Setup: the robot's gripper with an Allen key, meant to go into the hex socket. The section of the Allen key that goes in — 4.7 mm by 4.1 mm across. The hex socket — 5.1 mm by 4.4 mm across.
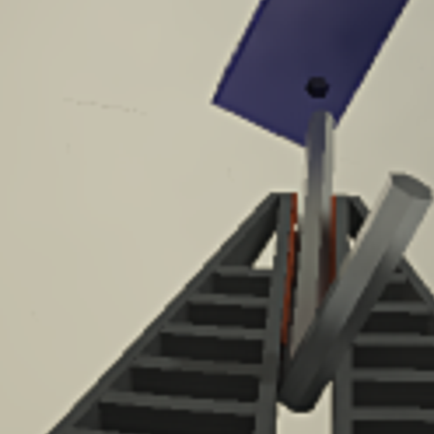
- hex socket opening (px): [317, 87]
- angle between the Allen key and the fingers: 9°
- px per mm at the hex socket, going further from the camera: 4.7
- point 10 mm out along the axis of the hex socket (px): [315, 107]
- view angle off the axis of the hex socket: 22°
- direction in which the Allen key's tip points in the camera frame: [0.04, -0.27, 0.96]
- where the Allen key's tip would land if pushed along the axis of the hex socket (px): [325, 74]

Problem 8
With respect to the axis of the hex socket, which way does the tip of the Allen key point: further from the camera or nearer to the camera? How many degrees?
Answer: 2° further

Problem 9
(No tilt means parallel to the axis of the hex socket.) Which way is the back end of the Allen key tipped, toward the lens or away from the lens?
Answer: Toward the lens

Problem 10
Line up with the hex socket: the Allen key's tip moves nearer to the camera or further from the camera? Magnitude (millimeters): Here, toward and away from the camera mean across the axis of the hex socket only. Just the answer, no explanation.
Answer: 2.8 mm further

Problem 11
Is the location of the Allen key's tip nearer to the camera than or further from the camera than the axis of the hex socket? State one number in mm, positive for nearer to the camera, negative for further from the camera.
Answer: 2.8

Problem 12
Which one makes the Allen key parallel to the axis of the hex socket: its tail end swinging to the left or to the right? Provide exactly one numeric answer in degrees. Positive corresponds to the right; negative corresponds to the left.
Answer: 0

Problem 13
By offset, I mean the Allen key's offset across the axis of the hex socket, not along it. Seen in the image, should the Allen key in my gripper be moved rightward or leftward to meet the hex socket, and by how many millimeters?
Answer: Leftward, 1.3 mm

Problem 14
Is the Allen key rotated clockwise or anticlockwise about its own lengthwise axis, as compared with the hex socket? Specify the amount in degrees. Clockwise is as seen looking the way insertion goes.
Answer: Unclear from this view: somewhere between 9° clockwise and 28° anticlockwise. A closer look or another angle would help.
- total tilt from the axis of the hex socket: 2°
